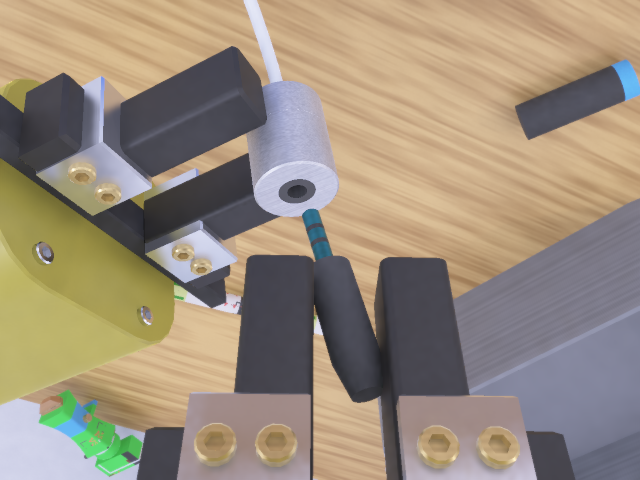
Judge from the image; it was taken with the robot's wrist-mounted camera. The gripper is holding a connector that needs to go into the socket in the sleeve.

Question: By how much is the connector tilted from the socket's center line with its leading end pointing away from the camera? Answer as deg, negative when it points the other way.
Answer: 1
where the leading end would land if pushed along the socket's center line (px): (303, 179)
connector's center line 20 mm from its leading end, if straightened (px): (326, 299)
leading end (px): (309, 212)
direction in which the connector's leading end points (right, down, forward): [-0.25, -0.78, 0.58]
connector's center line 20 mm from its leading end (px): (336, 296)
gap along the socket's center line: 8.7 mm
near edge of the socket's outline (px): (295, 185)
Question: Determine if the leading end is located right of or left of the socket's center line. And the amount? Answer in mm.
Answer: 1.8 mm right
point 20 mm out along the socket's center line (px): (311, 271)
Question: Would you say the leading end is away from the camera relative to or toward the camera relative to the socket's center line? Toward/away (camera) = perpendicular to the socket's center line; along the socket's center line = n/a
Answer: toward
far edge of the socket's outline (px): (298, 197)
